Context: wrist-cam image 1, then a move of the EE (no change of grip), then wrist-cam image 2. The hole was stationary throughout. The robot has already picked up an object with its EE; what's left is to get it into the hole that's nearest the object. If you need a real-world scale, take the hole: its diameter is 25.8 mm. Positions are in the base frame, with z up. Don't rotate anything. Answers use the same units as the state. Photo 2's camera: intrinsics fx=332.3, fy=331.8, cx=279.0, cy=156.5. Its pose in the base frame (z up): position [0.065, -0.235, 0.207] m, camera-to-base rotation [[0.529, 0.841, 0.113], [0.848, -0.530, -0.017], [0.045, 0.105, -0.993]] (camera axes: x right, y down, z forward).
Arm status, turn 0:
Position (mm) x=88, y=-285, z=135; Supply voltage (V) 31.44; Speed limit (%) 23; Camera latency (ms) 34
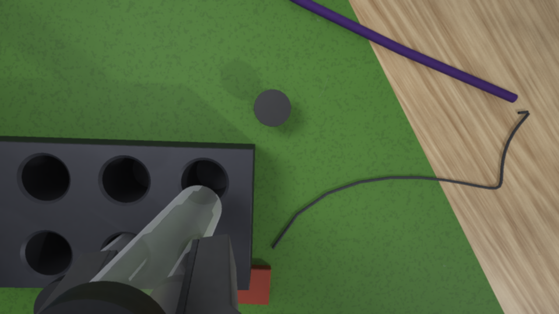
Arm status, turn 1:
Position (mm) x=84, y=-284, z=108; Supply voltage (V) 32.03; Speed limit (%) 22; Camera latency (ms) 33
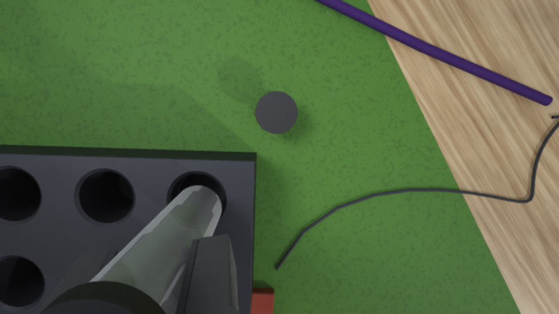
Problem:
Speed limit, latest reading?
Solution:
22%

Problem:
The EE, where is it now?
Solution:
x=84, y=-284, z=108

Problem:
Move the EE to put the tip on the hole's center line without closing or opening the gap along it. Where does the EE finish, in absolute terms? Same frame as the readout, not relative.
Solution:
x=81, y=-283, z=108
